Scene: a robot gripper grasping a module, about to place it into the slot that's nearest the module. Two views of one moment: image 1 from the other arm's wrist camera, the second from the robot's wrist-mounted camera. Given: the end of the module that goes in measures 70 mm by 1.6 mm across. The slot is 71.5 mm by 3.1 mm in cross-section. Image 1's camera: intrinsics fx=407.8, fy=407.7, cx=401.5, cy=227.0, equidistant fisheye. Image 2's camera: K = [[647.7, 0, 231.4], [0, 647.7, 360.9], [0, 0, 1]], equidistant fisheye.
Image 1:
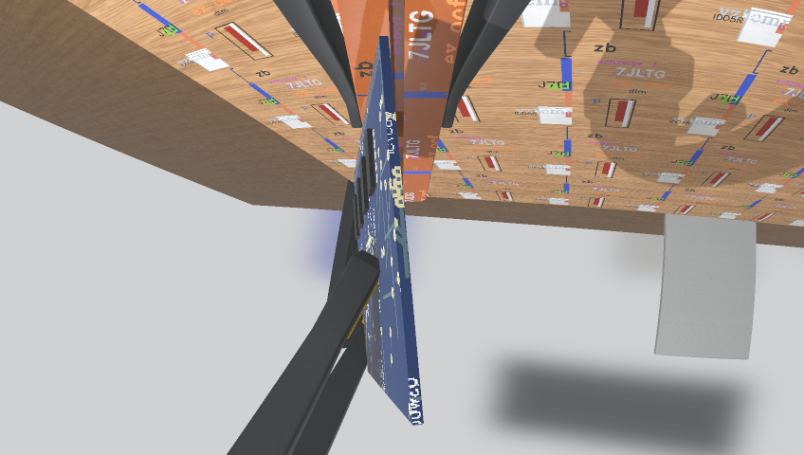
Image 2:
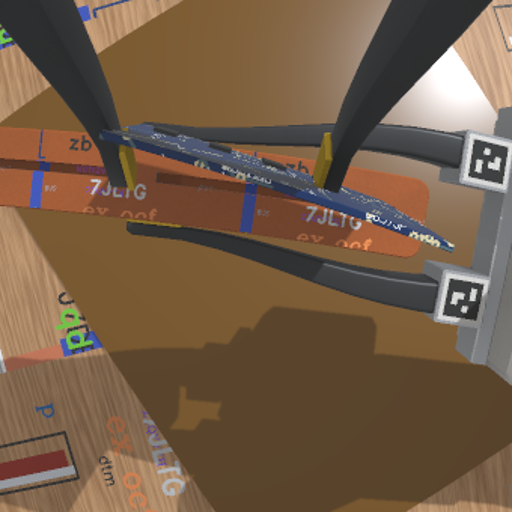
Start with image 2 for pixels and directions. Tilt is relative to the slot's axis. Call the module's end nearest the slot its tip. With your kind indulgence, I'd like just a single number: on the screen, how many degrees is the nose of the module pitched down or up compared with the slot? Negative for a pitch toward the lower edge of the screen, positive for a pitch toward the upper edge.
+5°
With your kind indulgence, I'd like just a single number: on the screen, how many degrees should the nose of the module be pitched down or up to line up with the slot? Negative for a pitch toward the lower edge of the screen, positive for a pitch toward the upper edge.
-5°
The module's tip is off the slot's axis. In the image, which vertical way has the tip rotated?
Up
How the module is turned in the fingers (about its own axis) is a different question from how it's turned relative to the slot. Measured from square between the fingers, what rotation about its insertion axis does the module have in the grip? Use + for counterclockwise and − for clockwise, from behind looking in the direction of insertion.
-16°
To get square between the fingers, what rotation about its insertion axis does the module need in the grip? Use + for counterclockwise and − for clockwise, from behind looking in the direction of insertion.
16°
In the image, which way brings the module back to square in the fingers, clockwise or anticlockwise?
anticlockwise
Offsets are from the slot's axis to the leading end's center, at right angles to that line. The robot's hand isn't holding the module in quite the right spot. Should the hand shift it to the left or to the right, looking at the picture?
It should shift it to the right.
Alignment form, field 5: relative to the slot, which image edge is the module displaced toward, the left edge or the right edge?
Left edge
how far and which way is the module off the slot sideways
4.0 mm left
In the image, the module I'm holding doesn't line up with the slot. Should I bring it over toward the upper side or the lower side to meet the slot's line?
lower
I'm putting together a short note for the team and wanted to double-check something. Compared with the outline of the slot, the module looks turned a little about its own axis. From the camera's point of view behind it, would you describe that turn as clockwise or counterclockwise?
Clockwise
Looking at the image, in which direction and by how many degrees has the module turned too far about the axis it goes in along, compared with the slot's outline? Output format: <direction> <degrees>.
clockwise 10
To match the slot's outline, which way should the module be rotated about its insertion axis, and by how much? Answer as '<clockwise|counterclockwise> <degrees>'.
counterclockwise 10
